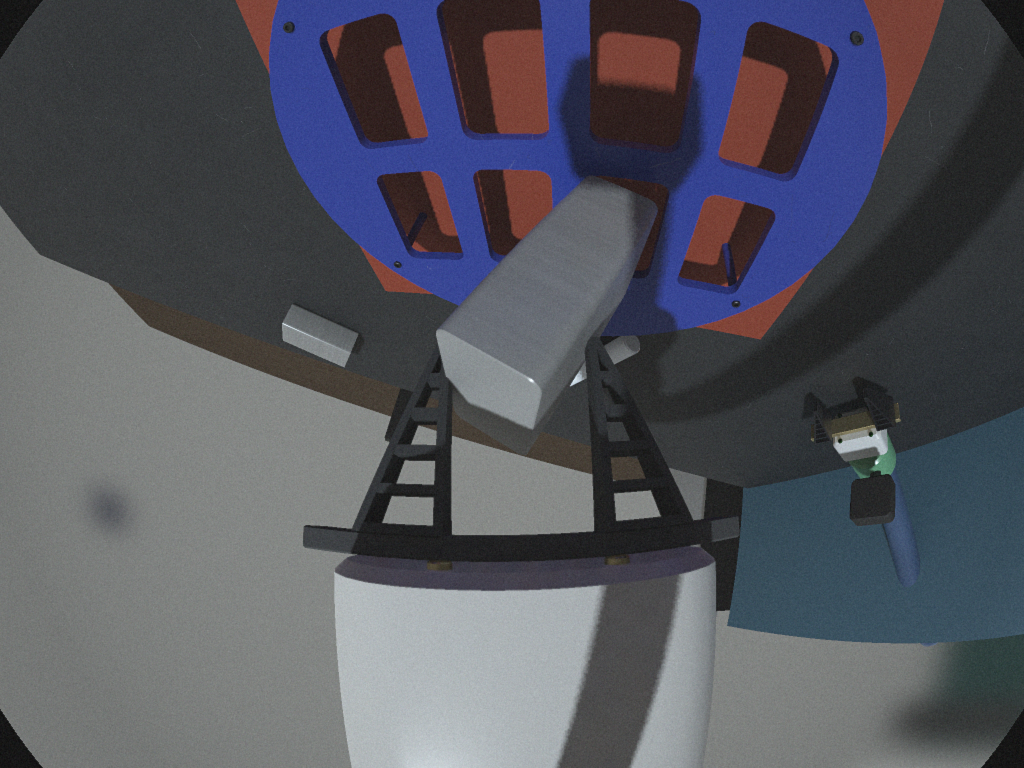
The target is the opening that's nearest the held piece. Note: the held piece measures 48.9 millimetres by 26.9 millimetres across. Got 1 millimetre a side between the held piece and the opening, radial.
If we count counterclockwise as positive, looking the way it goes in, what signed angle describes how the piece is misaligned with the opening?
-7°
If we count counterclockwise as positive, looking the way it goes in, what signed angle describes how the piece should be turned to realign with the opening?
7°
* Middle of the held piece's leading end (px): [607, 241]
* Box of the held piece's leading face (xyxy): [565, 172, 660, 299]
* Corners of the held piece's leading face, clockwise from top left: [585, 172], [660, 203], [622, 299], [565, 271]
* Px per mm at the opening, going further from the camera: 1.9
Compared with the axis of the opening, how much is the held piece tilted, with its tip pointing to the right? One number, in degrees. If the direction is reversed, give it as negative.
19
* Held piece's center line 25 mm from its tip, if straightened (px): [602, 292]
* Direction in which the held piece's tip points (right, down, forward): [0.53, -0.74, 0.41]
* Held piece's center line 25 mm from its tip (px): [578, 280]
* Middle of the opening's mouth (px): [622, 232]
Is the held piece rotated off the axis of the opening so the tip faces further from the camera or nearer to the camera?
Further
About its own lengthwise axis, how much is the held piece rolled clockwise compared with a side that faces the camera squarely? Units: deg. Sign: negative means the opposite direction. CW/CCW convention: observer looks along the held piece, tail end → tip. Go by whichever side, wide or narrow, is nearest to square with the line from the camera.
-15
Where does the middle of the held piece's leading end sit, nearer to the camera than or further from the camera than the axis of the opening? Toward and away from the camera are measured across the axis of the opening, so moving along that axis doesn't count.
Nearer
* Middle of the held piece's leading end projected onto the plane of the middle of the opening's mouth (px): [608, 226]
